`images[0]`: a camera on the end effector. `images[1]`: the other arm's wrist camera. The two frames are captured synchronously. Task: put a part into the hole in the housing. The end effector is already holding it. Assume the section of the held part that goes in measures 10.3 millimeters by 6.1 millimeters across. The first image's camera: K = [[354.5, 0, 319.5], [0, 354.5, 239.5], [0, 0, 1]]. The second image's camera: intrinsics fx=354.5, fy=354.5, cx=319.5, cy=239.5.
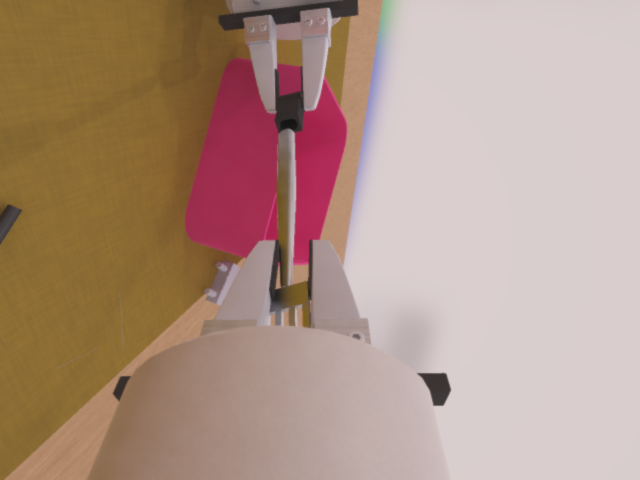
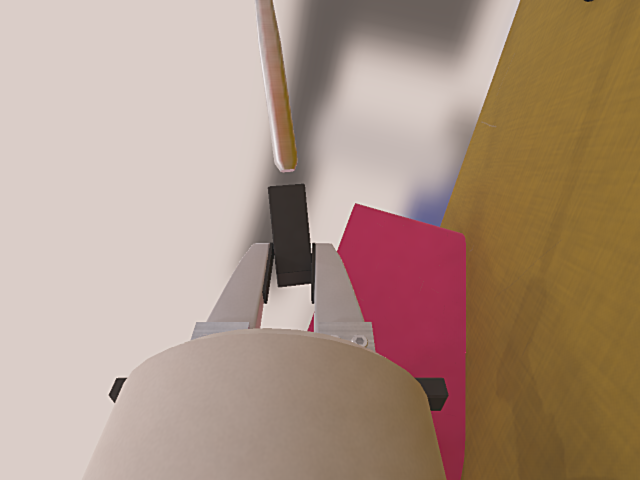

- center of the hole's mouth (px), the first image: [288, 125]
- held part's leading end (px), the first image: [286, 131]
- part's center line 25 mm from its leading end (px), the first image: [286, 154]
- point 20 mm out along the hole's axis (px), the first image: [286, 139]
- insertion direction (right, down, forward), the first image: [0.00, -0.66, 0.75]
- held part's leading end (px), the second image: [287, 170]
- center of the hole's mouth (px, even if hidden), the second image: [286, 186]
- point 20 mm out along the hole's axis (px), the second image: [281, 140]
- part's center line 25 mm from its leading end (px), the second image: [279, 115]
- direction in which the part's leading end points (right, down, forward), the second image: [0.14, 0.98, -0.09]
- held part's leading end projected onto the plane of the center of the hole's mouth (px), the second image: [289, 186]
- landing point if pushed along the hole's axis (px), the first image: [286, 127]
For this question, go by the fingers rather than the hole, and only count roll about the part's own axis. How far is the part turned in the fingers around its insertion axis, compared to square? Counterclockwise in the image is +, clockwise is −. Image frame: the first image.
19.4°
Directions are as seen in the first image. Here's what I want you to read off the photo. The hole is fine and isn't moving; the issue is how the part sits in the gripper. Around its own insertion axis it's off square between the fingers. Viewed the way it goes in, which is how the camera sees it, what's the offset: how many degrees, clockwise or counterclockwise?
19.4 degrees counterclockwise
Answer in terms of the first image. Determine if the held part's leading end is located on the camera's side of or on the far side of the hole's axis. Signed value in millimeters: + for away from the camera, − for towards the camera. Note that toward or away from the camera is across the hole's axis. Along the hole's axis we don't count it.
1
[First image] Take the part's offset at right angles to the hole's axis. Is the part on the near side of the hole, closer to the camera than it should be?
No
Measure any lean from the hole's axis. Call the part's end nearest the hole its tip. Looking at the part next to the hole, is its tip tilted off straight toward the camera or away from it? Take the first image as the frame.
Its tip is tilted off toward the camera.
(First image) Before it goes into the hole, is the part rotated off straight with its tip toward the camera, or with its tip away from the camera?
It's rotated with its tip toward the camera.
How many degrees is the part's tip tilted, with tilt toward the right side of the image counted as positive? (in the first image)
-4.5°
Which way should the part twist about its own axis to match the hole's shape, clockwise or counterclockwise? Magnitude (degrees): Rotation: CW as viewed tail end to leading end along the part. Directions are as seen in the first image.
7.0 deg clockwise
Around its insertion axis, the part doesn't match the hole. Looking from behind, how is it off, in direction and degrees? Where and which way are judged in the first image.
Counter-clockwise by 7.0°
